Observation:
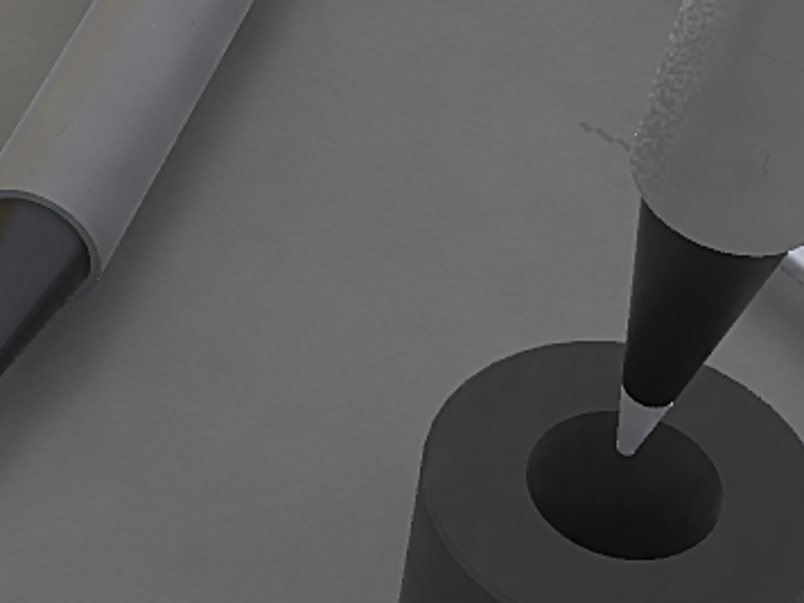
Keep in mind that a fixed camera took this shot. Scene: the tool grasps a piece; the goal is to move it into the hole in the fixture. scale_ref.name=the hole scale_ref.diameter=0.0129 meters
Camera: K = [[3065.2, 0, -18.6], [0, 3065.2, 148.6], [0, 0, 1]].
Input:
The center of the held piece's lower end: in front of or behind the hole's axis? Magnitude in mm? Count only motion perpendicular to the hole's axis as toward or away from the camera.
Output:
3 mm behind
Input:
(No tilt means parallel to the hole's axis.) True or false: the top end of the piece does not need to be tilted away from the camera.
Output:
False
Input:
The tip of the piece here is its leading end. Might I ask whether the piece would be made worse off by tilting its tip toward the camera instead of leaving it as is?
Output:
No
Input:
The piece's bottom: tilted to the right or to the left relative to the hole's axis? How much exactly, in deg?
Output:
5° left
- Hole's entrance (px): (624, 484)
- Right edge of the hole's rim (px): (722, 508)
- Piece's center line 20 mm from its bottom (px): (699, 261)
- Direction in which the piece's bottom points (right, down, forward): [-0.07, 0.64, 0.76]
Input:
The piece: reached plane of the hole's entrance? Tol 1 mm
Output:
Yes
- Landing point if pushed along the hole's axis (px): (625, 449)
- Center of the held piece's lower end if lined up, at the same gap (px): (625, 481)
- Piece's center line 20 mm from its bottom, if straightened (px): (675, 234)
